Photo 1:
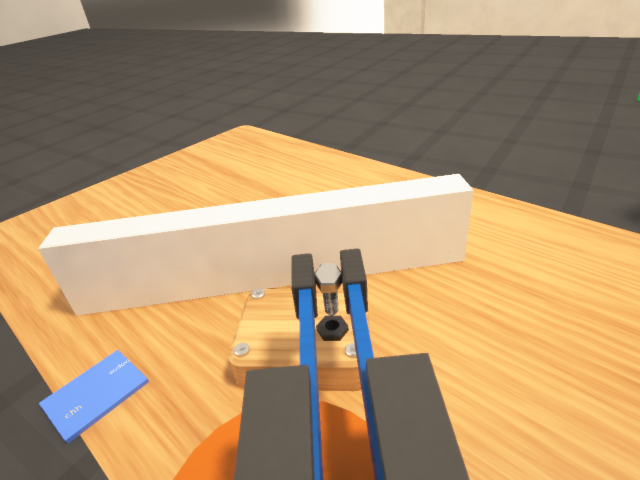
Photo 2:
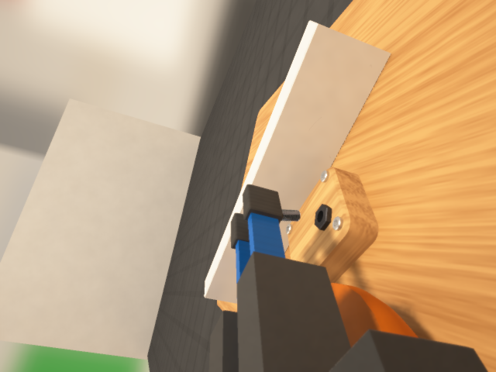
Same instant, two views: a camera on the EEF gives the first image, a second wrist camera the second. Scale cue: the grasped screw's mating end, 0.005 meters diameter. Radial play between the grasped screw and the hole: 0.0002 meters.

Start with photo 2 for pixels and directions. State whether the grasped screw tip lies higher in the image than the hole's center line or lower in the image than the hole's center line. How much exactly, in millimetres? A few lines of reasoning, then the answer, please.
Tip at (297, 215), hole at (320, 216)
Gap along the axis ≈ 12.2 mm
Pushed straight in, it lands at (322, 222)
Its miss has a component of 5.0 px down in the image
Scale that way ≈ 2.27 px/mm
Offset = 5.0 / 2.27 = 2.2 mm
So: 2.2 mm lower
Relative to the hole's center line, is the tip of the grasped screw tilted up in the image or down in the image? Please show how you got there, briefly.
Tip at (297, 215)
10 mm back along its center line: (277, 215)
If it were straight, that would be at (275, 210)
The difference has a component of 4.1 px down in the image
At about 2.41 px/mm, that's 4.1 / 2.41 = 1.7 mm
Its rear end leans asin(1.7 / 10) = 10° that way, so its tip points up in the image
So: up
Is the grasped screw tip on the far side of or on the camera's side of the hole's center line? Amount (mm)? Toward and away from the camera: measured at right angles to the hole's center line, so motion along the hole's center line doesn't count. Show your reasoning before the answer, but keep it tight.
Photo 2: tip at (297, 215), hole at (320, 216)
Photo 1: tip at (331, 309), hole at (332, 325)
Let g be the gap along the axis, d the offset away from photo 2's camera, and s the offset downward in photo 2
s ≈ 2.2 mm
In photo 2 it looks 9.2 mm out along the axis: 0.9 g + 0.44 d = 9.2
In photo 1 it looks 0.4 mm across the axis (right is positive): -0.57 d - 0.82 s = 0.4
Solving: g = 12.1 mm, d = -3.9 mm
So: 3.9 mm to the camera's side
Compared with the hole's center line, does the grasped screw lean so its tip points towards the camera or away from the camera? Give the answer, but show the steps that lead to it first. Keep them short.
If it were straight, the grasped screw would be seen about 67° from end-on
It's seen about 53° from end-on
Its rear end leans 67 - 53 = 14° towards the camera, so its tip points away from the camera
So: away
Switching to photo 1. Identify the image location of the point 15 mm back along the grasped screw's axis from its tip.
(329, 286)
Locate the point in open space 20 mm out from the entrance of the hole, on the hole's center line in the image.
(327, 284)
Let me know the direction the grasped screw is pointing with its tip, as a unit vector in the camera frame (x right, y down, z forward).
[0.07, 0.61, 0.79]
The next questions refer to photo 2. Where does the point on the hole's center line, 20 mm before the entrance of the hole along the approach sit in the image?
(279, 205)
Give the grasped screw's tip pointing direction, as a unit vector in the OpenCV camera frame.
[0.88, 0.07, 0.47]
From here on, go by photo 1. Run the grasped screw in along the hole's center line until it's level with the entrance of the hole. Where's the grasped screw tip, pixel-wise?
(334, 333)
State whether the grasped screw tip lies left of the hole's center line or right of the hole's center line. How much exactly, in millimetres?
0.4 mm right
